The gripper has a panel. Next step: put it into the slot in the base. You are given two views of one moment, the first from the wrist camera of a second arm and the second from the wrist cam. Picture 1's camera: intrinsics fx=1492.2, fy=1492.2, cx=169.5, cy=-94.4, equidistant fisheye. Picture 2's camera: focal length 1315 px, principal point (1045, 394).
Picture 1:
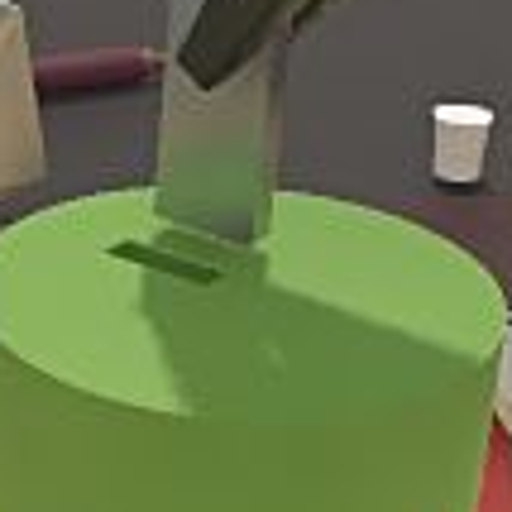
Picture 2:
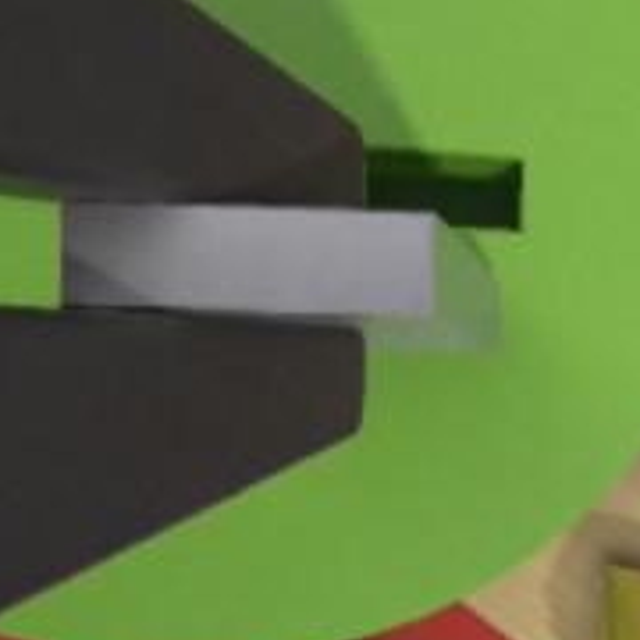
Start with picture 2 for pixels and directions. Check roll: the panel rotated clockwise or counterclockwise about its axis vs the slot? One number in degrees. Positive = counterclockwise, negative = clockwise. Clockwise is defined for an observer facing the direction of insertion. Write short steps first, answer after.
Across its lower end, its midline runs from (384, 350) to (384, 280)
Matched to the slot, that would run from (383, 350) to (384, 280)
So it's rolled about 1° counterclockwise
Answer: 1
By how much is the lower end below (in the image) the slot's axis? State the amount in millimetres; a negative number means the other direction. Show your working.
Lower end at (384, 315), slot at (405, 187)
Gap along the axis ≈ 2.5 mm
Pushed straight in, it lands at (388, 317)
Its miss has a component of 130.4 px down in the image
Scale that way ≈ 12.0 px/mm
Offset = 130.4 / 12.0 = 10.9 mm
Answer: 10.9
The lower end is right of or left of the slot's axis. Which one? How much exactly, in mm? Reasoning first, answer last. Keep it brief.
Lower end at (384, 315), slot at (405, 187)
Gap along the axis ≈ 2.5 mm
Pushed straight in, it lands at (388, 317)
Its miss has a component of 16.7 px left
Scale that way ≈ 13.3 px/mm
Offset = 16.7 / 13.3 = 1.3 mm
Answer: Left, 1.3 mm
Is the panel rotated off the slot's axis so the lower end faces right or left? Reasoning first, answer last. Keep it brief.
Lower end at (384, 315)
30 mm back along its center line: (293, 276)
If it were straight, that would be at (314, 286)
The difference has a component of 21.5 px left
At about 18.95 px/mm, that's 21.5 / 18.95 = 1.1 mm
Its tail end leans asin(1.1 / 30) = 2° that way, so its lower end points right
Answer: Right
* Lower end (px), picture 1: (210, 225)
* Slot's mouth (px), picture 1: (165, 261)
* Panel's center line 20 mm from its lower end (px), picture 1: (222, 105)
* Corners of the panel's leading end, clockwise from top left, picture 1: (153, 215), (172, 203), (269, 235), (251, 248)
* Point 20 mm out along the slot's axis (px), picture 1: (173, 136)
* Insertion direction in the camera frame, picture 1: [-0.05, 0.98, 0.19]
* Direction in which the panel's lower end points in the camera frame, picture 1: [-0.08, 0.97, 0.23]
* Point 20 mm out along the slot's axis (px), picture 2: (369, 144)
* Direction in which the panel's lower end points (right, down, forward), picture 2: [-0.30, 0.02, 0.95]
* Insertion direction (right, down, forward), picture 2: [-0.33, 0.00, 0.94]
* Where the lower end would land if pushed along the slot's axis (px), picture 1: (209, 240)
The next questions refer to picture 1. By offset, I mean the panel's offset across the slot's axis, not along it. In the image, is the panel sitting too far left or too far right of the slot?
Right
